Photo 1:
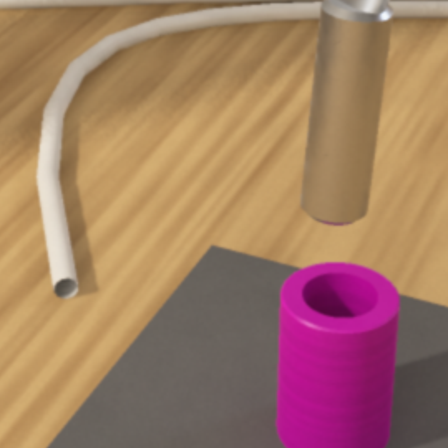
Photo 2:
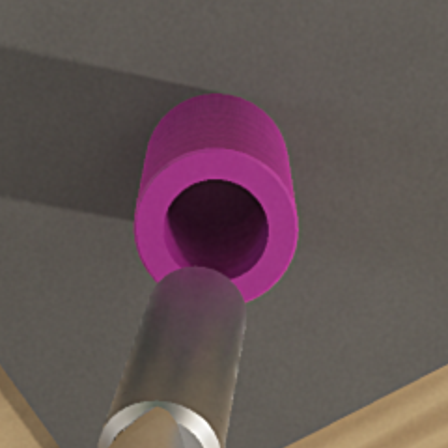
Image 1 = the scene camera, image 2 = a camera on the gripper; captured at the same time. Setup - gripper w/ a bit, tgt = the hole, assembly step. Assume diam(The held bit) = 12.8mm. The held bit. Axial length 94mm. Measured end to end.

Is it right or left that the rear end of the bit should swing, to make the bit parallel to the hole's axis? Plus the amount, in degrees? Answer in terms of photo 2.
right, 4 deg

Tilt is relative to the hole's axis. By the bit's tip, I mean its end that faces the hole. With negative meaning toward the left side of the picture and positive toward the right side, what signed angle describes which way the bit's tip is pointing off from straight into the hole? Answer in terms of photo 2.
+4°

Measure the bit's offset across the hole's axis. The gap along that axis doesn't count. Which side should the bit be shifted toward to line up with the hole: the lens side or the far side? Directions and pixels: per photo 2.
the lens side

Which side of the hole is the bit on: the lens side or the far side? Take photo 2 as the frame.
the far side
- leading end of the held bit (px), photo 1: (333,211)
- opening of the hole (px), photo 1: (340,294)
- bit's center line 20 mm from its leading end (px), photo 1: (344,116)
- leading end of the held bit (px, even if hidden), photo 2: (197,310)
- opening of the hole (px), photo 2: (215,231)
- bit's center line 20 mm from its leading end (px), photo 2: (181,373)
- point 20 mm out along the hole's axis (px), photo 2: (215,282)
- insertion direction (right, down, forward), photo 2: [-0.02, -0.49, 0.87]
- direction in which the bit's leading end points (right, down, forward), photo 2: [0.05, -0.49, 0.87]
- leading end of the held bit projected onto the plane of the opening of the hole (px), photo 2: (199,271)
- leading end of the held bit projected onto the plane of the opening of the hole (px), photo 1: (330,276)

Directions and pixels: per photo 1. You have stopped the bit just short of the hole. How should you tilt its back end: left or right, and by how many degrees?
Left, 3°
